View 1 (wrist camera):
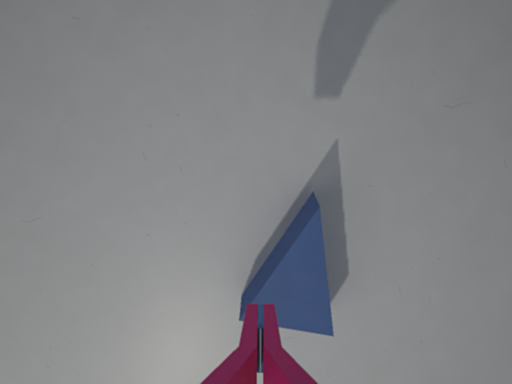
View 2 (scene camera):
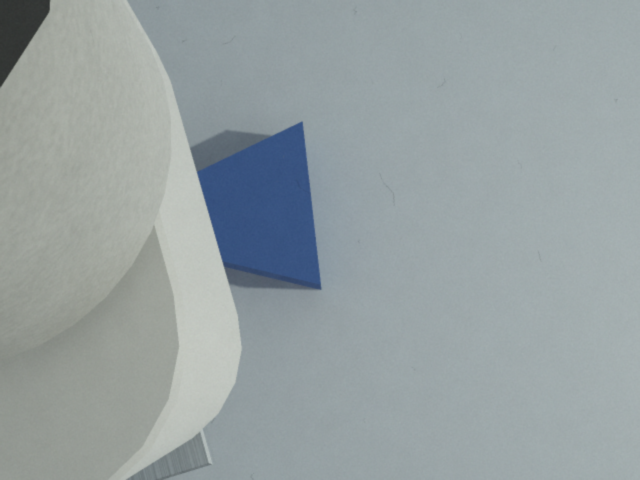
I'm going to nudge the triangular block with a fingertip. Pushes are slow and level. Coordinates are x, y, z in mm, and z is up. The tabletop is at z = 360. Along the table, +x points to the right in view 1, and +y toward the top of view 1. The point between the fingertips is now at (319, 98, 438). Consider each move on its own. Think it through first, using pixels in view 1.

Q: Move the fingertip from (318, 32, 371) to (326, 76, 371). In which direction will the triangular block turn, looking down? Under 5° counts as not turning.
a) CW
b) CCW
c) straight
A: Center of mass: (294, 279)
Path: (259, 334) to (271, 282)
Looking along the push, its line passes 14 mm left of the center of mass.
Pushing on the left turns it clockwise.
Answer: a

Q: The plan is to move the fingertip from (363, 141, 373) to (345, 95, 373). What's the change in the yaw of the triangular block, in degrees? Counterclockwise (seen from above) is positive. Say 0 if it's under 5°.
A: Center of mass: (294, 279)
Path: (337, 188) to (303, 257)
Looking along the push, its line passes 1 mm right of the center of mass.
The fingertip meets that side 60° from head-on, so it slides along it, and the force ends up right of the center of mass.
That turns it counterclockwise.
Answer: 22

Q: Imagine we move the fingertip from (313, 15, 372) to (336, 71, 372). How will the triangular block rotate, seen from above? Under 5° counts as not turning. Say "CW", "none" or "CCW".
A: Center of mass: (294, 279)
Path: (252, 356) to (288, 289)
The line of the push goes through the center of mass.
That leaves almost no lever to turn it.
Answer: none

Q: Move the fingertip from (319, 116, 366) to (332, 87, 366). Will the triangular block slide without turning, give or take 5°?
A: Center of mass: (294, 279)
Path: (262, 222) to (281, 262)
Looking along the push, its line passes 5 mm right of the center of mass.
The fingertip meets that side 36° from head-on, so it slides along it, and the force ends up near the center of mass.
Answer: Yes
